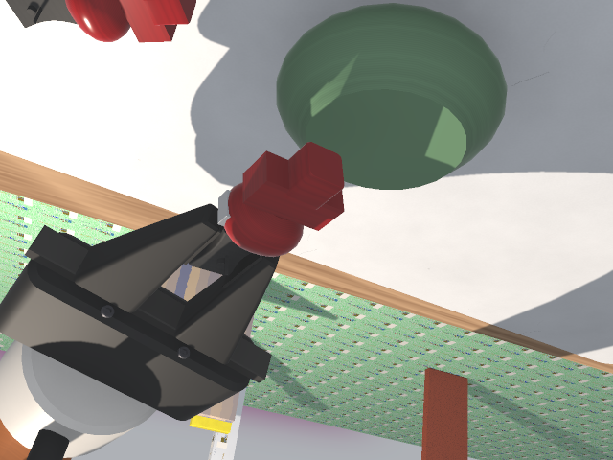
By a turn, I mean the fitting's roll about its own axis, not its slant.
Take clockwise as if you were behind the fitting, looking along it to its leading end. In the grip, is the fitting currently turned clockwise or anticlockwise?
Clockwise

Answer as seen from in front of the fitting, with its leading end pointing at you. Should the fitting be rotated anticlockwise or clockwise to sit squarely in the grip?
Clockwise

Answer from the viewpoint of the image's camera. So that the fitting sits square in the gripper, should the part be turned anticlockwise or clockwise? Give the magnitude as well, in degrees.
Clockwise, 17°
